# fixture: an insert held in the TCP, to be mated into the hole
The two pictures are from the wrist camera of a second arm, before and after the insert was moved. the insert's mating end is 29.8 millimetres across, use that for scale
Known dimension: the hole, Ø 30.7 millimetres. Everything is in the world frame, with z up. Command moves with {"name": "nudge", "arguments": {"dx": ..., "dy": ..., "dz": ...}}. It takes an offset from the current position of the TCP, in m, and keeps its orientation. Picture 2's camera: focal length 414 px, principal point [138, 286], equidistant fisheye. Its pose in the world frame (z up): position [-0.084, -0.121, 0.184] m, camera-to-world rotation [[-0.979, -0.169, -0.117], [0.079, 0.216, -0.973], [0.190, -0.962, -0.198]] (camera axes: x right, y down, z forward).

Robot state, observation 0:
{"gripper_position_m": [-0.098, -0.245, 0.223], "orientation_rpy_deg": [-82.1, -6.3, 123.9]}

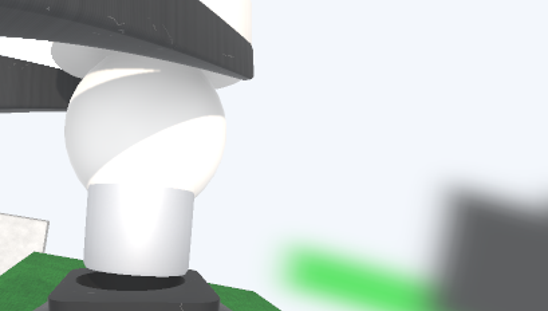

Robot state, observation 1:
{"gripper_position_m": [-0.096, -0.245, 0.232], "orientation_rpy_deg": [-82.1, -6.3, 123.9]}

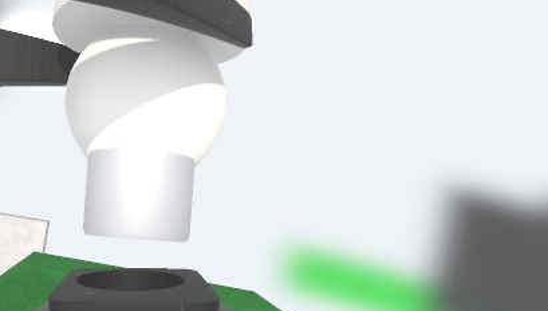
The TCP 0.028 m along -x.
{"name": "nudge", "arguments": {"dx": -0.028, "dy": 0.000, "dz": 0.000}}
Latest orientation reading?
[-82.1, -6.3, 123.9]
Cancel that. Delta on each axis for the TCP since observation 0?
[0.002, 0.000, 0.009]
